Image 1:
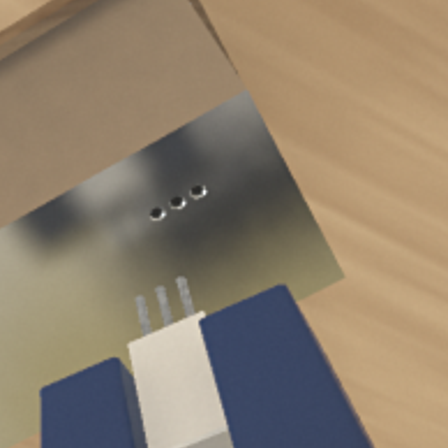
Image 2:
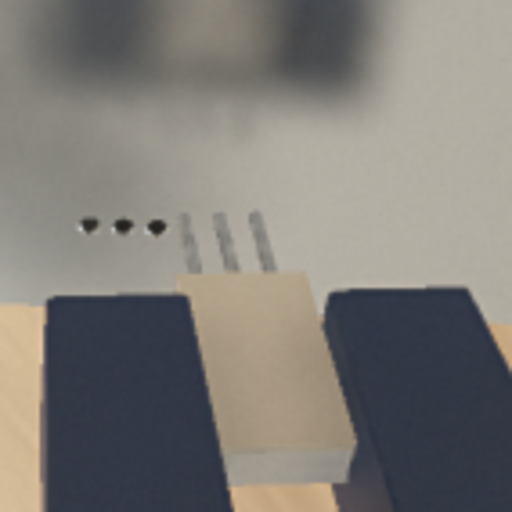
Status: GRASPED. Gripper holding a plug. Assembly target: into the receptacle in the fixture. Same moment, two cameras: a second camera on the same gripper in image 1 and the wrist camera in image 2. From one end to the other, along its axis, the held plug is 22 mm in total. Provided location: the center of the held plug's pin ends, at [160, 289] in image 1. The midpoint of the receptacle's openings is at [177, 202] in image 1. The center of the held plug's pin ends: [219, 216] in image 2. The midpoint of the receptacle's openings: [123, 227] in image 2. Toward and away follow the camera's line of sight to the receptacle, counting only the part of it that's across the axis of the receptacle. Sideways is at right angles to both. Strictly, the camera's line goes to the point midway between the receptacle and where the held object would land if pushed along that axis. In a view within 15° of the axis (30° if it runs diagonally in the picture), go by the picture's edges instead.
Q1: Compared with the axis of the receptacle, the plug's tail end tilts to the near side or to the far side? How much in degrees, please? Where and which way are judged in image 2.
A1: 1 degree to the far side
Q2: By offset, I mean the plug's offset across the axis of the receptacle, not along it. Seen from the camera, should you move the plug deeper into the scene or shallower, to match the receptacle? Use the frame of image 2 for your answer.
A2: Deeper
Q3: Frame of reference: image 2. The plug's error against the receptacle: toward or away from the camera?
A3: Toward
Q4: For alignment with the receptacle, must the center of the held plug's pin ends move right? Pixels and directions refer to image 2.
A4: No
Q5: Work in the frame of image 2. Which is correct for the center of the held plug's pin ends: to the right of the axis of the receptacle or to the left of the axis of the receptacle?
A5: Right
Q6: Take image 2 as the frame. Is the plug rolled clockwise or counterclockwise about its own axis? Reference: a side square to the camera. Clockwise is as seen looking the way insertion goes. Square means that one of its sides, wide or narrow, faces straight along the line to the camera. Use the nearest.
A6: Clockwise
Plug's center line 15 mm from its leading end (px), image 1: [185, 392]
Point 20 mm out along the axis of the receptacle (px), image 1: [233, 325]
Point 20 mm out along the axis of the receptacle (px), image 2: [132, 433]
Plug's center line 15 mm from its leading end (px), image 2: [258, 377]
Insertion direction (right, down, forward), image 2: [0.05, -0.60, 0.79]
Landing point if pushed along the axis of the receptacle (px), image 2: [214, 172]
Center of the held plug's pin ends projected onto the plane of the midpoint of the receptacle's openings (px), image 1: [149, 262]
